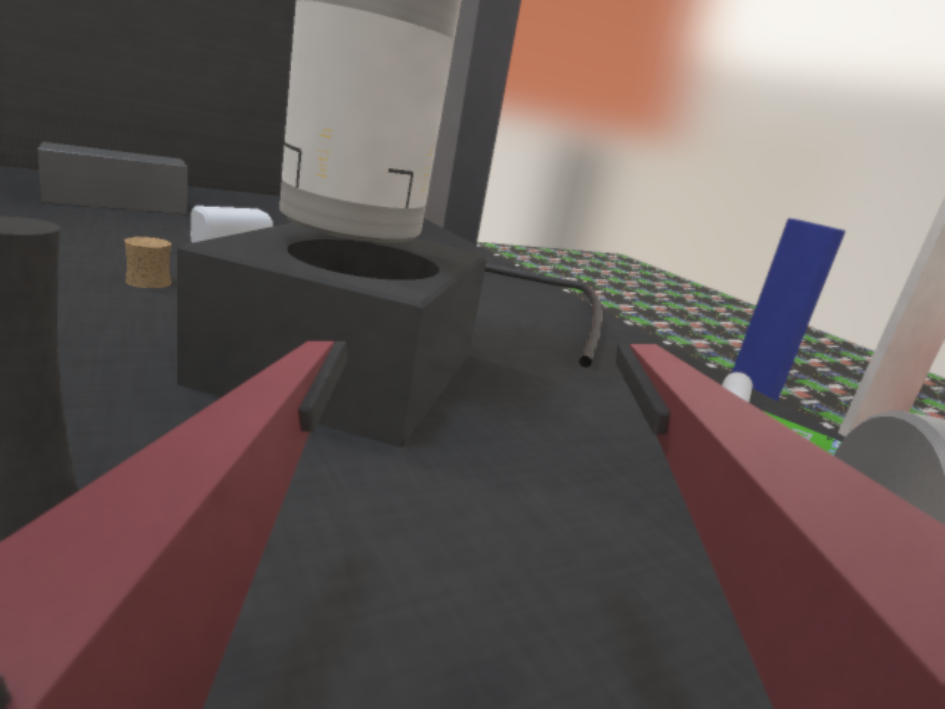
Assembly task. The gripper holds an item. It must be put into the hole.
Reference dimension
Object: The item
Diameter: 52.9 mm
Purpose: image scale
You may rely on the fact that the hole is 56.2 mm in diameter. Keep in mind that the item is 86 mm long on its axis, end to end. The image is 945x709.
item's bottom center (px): (351, 224)
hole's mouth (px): (365, 258)
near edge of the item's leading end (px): (349, 238)
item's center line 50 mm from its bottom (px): (369, 83)
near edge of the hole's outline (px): (364, 277)
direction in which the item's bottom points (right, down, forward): [-0.20, 0.91, 0.37]
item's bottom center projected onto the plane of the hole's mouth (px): (348, 249)
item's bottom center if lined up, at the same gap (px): (368, 231)
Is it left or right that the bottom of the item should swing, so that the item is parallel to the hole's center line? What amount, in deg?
right, 1°
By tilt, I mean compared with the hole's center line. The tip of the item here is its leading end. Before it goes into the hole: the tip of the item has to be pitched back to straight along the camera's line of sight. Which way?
Toward the lens
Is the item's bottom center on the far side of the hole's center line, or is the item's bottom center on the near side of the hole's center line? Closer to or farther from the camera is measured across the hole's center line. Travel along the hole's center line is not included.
far side
